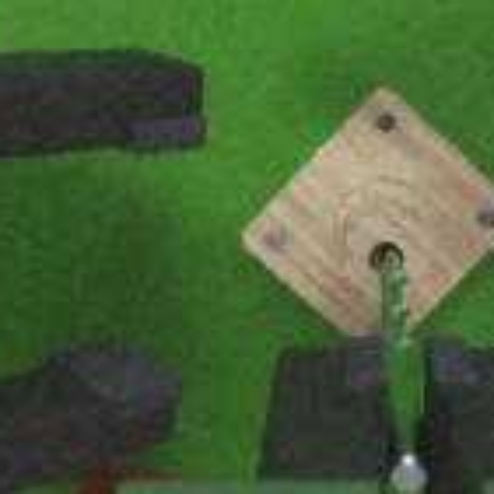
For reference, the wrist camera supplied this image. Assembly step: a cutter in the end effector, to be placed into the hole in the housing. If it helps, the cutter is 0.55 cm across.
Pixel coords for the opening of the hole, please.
[386, 259]

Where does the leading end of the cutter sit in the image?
[392, 264]

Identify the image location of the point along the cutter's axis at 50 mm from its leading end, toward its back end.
[402, 394]

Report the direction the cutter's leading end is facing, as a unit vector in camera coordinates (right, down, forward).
[0.01, -0.34, 0.94]

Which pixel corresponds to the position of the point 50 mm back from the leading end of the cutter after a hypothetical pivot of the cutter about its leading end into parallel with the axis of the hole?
[405, 358]

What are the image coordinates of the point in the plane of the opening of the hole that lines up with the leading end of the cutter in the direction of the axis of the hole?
[392, 260]

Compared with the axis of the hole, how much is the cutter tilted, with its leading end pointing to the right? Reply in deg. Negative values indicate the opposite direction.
1

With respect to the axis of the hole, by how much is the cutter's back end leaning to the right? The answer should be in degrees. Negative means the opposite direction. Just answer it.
-1

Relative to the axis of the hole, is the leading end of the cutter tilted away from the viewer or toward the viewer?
Toward
